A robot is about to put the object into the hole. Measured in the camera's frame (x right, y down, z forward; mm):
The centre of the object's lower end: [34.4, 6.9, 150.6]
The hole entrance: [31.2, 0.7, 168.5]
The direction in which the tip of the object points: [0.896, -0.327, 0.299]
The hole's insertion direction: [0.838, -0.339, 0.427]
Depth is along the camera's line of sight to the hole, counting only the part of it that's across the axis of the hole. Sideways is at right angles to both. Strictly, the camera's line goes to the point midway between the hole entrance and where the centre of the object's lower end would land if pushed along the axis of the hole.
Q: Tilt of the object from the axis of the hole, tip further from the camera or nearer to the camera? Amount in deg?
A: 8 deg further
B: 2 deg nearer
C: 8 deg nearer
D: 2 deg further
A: C
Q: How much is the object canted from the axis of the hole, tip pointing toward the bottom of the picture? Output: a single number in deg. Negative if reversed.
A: 3
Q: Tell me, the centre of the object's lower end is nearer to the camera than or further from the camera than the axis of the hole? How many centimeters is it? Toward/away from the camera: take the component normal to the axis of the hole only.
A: 1.55 cm nearer
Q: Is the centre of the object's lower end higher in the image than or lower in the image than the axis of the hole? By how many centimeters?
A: 0.89 cm lower
